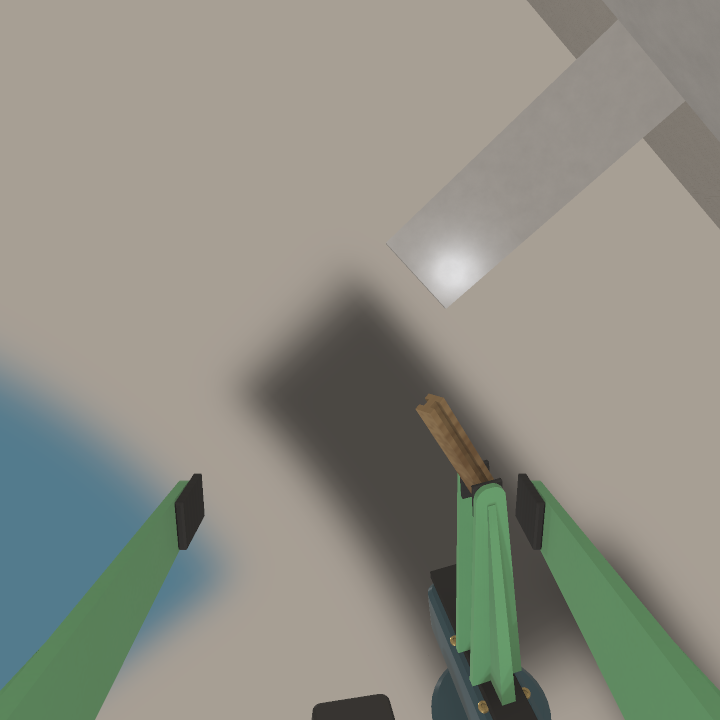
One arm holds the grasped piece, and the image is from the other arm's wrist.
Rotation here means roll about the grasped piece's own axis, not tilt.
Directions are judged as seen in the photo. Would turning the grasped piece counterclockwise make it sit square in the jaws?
no

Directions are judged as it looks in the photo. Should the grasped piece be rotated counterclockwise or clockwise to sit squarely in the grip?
clockwise

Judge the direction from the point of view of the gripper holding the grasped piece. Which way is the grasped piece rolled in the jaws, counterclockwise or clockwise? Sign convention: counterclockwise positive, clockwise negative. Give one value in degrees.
-26
